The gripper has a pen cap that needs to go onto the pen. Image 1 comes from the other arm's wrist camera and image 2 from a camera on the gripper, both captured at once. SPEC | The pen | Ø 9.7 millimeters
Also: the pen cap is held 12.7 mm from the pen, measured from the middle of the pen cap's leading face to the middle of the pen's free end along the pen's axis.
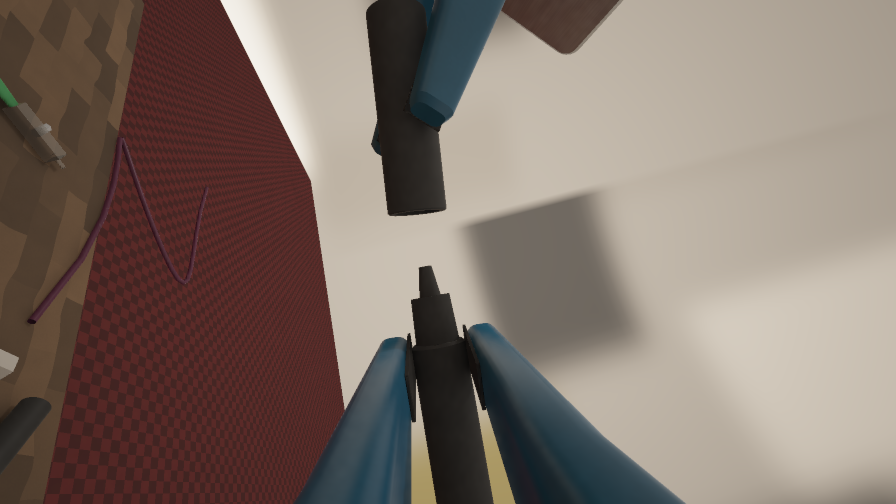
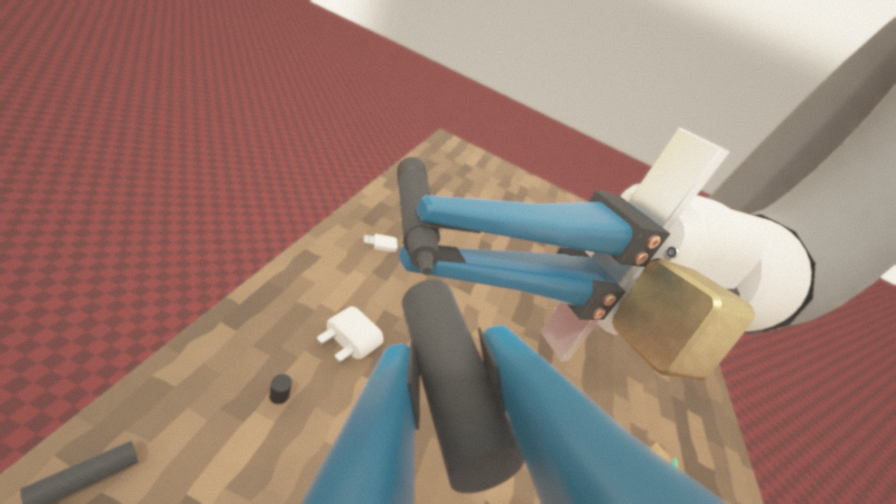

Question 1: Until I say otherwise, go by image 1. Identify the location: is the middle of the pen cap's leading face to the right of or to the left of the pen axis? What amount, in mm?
0 mm

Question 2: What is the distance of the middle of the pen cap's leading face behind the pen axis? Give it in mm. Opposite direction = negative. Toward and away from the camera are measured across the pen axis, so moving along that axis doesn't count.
+1

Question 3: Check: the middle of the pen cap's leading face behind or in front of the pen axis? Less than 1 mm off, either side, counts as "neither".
Behind

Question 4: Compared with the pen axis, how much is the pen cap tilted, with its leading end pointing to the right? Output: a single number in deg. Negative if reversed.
-3.4

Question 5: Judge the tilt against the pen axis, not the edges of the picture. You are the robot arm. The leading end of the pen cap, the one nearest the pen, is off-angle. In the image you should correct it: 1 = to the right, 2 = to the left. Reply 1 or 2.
1

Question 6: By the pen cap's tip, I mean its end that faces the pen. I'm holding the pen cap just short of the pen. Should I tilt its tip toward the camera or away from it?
Toward the camera.

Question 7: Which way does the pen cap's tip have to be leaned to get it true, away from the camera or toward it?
Toward
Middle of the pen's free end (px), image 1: [425, 266]
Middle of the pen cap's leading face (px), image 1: [417, 212]
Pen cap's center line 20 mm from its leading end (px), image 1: [408, 126]
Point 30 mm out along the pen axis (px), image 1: [403, 139]
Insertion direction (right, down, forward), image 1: [0.17, 0.98, -0.09]
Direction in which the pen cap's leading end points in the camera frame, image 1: [0.11, 0.99, 0.03]
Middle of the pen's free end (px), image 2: [427, 271]
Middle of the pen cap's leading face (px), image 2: [427, 299]
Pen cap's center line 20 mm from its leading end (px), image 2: [447, 358]
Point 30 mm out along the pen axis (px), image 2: [439, 353]
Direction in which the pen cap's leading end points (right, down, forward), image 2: [-0.27, -0.55, 0.79]
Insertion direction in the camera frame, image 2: [-0.14, -0.58, 0.80]
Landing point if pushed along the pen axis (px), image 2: [422, 269]
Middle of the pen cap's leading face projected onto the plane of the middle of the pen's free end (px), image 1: [426, 266]

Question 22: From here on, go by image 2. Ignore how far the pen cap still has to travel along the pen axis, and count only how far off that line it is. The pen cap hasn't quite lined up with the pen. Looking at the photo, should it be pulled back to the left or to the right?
It should be pulled back to the right.

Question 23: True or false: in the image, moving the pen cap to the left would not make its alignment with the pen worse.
False
